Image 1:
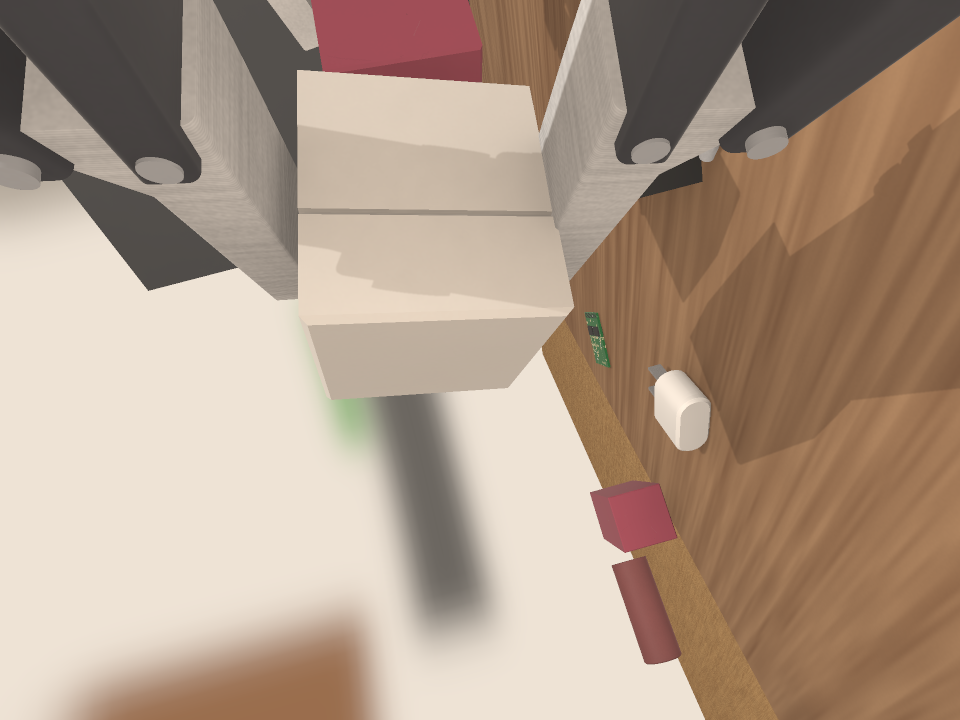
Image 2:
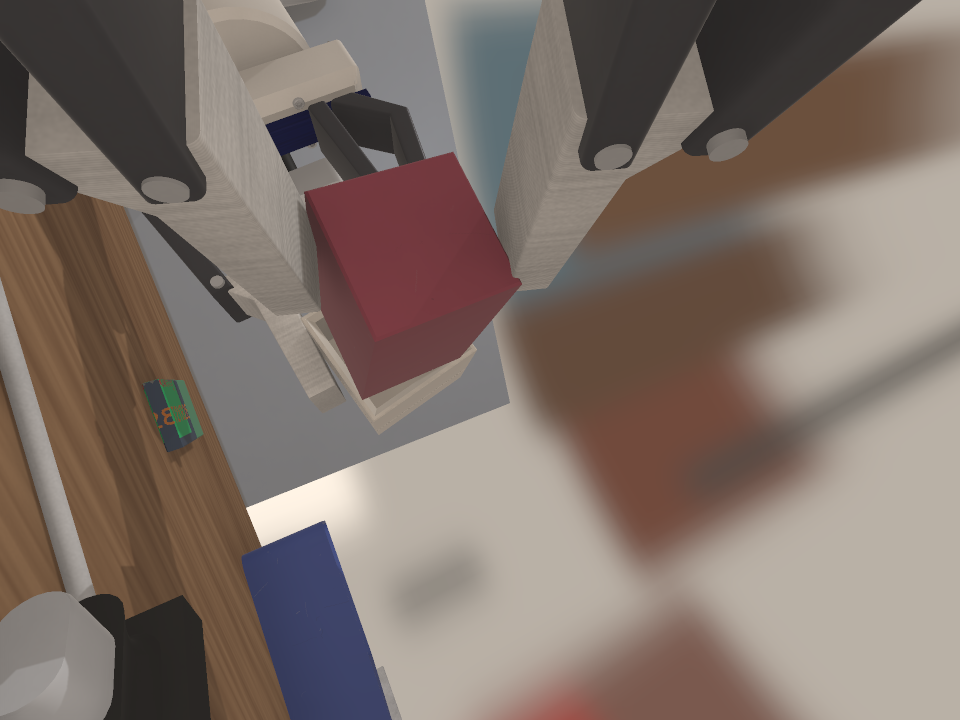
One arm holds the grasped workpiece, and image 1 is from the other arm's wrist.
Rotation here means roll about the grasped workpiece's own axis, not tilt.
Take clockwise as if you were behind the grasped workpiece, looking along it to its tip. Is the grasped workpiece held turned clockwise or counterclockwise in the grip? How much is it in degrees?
counterclockwise, 19°
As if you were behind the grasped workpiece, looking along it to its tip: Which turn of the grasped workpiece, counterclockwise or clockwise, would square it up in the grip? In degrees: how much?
clockwise, 19°
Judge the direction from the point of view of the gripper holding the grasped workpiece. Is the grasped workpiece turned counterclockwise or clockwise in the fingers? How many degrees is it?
counterclockwise, 19°
